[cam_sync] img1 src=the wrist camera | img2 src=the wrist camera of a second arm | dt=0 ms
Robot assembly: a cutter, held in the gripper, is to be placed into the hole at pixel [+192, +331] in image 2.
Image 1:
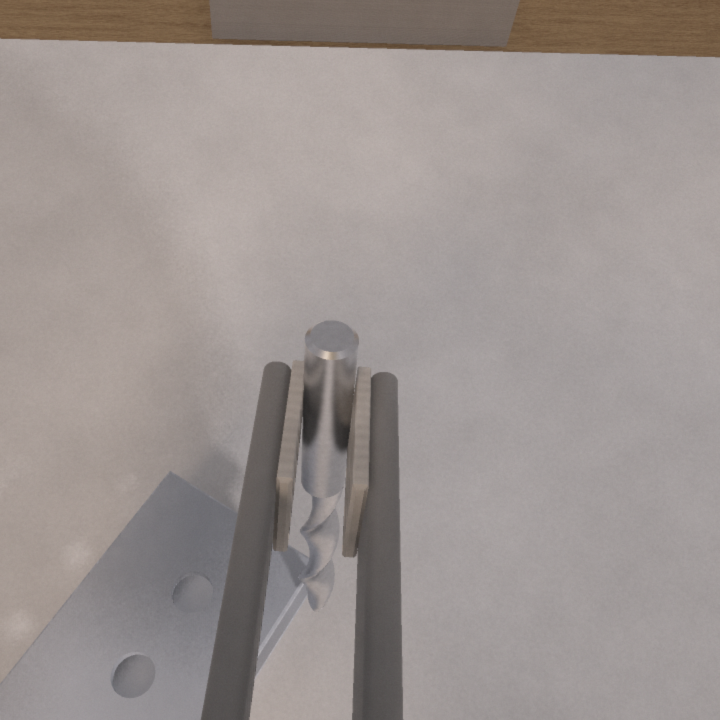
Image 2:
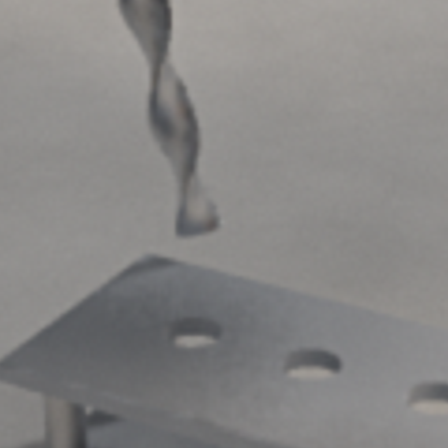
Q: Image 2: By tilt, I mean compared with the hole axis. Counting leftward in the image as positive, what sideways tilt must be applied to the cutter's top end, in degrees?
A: -11°
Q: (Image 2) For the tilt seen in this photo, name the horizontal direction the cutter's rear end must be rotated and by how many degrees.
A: Right, 11°
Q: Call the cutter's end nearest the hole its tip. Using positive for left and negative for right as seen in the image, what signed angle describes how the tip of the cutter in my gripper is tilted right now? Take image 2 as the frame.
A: -11°
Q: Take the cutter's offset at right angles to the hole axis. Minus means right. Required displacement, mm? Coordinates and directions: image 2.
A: 1 mm
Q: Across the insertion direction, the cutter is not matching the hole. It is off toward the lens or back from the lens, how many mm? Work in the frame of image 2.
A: Back from the lens, 21 mm.
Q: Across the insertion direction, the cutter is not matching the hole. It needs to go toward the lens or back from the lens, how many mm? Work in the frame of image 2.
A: Toward the lens, 21 mm.
